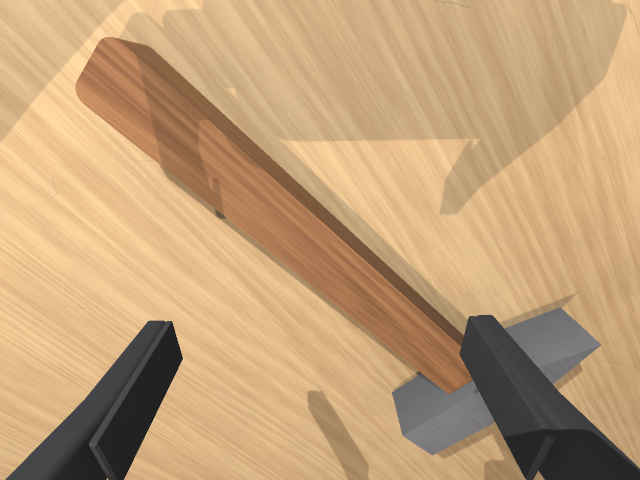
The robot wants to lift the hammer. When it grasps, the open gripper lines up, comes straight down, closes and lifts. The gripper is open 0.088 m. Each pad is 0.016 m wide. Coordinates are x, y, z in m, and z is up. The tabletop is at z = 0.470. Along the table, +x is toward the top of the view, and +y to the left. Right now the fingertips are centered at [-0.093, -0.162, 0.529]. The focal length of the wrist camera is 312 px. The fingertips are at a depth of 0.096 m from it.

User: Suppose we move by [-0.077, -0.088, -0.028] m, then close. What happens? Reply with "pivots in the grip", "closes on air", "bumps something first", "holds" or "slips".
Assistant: closes on air

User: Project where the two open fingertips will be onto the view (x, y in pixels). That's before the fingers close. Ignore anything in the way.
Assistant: [407, 413] and [582, 410]

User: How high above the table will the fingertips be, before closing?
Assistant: 0.031 m

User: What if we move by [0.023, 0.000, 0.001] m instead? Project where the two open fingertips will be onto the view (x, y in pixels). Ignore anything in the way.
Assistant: [159, 280] and [482, 274]

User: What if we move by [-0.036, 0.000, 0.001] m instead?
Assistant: [197, 418] and [444, 414]

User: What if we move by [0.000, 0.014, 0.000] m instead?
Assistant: [133, 340] and [418, 335]

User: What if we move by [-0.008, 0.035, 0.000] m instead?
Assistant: [74, 358] and [350, 354]
